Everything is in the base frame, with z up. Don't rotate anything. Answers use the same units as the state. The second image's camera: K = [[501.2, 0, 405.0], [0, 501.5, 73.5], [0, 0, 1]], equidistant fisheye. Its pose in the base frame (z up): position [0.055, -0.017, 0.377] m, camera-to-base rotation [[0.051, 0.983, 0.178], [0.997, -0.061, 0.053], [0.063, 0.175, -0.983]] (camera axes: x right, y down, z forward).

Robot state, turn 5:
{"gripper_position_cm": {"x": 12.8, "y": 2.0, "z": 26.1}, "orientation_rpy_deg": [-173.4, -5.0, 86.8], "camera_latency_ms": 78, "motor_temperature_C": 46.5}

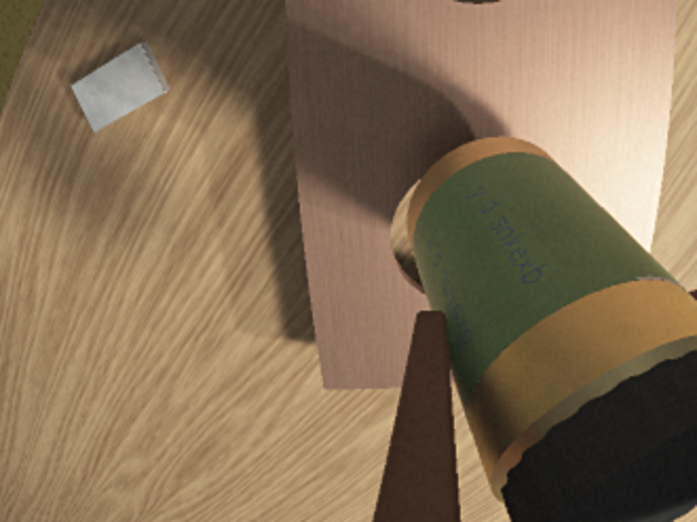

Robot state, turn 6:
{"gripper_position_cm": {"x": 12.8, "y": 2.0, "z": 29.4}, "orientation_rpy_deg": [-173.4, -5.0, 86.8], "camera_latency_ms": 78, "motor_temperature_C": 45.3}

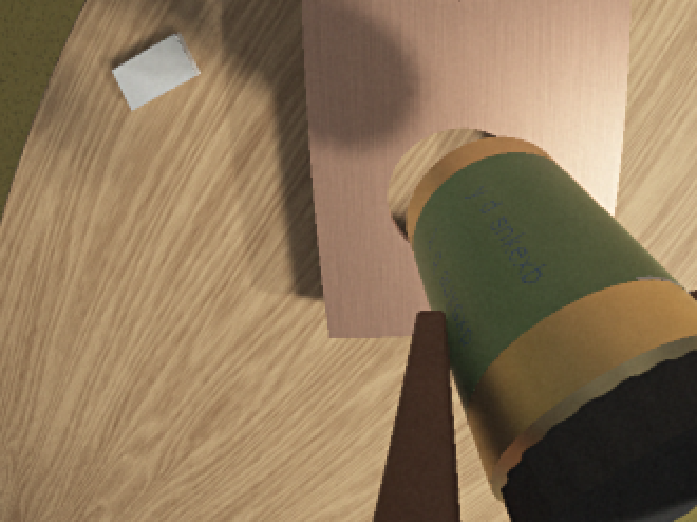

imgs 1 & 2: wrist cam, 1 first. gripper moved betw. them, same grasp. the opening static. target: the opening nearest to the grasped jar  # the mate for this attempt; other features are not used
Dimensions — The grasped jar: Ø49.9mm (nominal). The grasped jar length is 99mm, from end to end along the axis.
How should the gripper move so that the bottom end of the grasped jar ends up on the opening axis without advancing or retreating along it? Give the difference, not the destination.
{"x": 1.7, "y": -0.1, "z": 0.0}
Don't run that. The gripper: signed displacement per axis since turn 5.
{"x": 0.0, "y": 0.0, "z": 3.3}
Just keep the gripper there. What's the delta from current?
{"x": 0.0, "y": 0.0, "z": 0.0}
